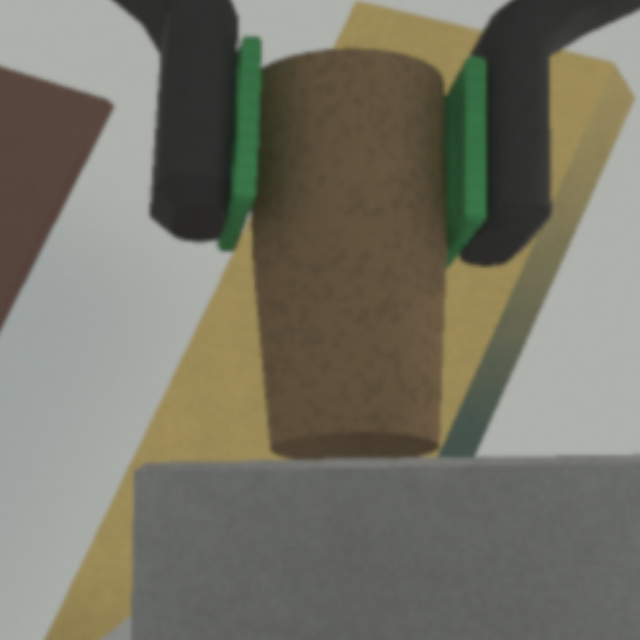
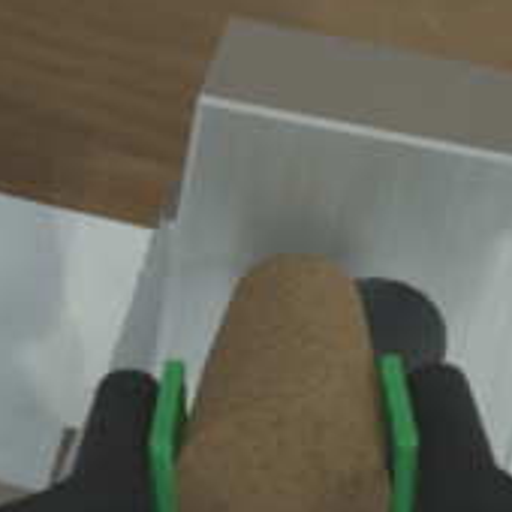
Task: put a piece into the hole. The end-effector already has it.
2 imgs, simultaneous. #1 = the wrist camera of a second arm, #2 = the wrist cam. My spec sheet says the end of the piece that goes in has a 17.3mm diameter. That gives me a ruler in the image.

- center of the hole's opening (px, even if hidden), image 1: (476, 502)
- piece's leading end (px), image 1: (354, 448)
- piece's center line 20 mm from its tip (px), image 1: (348, 226)
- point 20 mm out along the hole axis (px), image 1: (466, 267)
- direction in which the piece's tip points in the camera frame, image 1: [0.01, 0.95, -0.32]
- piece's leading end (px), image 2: (296, 312)
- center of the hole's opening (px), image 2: (372, 345)
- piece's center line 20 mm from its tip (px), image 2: (287, 410)
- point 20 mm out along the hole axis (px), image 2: (378, 440)
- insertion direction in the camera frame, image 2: [0.07, -0.24, 0.97]
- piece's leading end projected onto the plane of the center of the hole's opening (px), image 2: (297, 289)
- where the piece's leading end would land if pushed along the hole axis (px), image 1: (356, 514)
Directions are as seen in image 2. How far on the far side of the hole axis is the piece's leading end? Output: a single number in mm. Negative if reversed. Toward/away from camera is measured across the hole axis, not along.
-7
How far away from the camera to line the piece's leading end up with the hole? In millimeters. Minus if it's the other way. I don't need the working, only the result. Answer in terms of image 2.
+7
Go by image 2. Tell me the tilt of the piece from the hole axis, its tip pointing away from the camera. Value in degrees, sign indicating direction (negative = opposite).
0
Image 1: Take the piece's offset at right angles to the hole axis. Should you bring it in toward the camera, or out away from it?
In toward the camera
